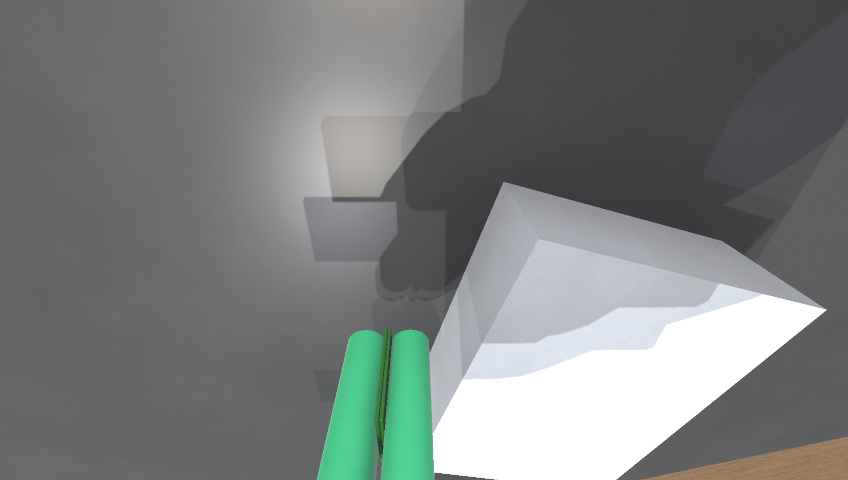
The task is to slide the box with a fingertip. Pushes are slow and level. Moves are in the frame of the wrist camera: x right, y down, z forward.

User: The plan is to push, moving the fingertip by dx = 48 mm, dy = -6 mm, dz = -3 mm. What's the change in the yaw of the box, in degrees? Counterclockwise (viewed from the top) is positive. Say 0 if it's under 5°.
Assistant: -20

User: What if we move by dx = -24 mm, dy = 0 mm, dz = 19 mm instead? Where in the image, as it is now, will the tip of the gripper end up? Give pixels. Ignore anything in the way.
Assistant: (335, 334)

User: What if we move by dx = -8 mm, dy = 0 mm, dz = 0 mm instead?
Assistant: (365, 349)

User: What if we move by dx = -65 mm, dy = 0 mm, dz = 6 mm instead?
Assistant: (213, 344)
